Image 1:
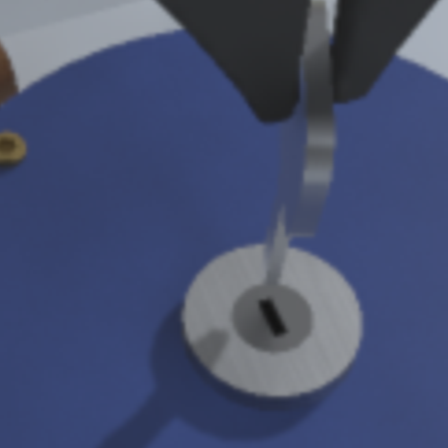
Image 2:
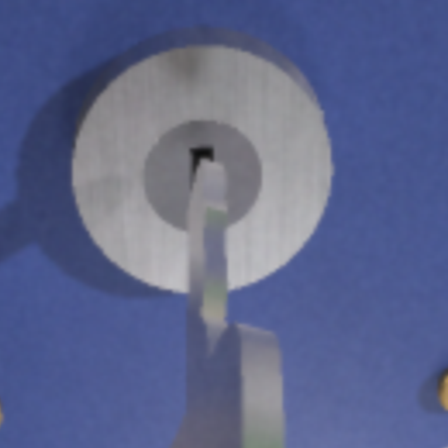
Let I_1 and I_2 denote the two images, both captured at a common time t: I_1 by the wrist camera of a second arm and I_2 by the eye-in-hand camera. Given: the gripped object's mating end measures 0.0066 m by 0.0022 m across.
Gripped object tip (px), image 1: (268, 272)
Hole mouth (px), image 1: (272, 317)
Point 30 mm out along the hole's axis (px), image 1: (292, 200)
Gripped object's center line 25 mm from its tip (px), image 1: (286, 196)
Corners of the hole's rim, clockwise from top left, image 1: (256, 301), (271, 297), (288, 333), (273, 337)
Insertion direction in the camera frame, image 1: [0.00, 0.59, 0.81]
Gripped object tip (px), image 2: (208, 169)
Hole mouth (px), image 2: (202, 178)
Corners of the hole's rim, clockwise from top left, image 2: (190, 147), (213, 146), (214, 208), (192, 209)
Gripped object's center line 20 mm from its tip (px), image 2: (208, 303)
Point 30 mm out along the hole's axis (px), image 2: (218, 337)
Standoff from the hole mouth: 6 mm
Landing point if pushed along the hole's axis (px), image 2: (205, 140)
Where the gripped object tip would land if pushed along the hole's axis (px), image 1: (264, 295)
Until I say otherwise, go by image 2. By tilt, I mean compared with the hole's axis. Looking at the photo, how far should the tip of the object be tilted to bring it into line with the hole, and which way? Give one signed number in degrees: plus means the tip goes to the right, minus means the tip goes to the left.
-4°
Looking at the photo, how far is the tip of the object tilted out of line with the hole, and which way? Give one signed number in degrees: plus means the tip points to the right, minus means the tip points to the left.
4°
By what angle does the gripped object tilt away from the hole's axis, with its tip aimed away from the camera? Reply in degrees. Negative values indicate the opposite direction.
-8
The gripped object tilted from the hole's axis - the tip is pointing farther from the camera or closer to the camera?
Closer
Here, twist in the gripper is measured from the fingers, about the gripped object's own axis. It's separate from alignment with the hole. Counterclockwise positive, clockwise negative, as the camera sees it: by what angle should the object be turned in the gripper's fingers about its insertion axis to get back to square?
19°
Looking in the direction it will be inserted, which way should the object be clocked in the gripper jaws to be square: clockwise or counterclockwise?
Counterclockwise
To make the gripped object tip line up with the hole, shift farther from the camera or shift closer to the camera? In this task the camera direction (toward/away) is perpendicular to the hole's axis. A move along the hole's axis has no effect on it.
Farther
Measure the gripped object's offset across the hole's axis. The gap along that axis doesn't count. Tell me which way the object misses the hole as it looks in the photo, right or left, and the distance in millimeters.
Right, 1 millimeter
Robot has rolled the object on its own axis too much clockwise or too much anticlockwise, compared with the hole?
clockwise
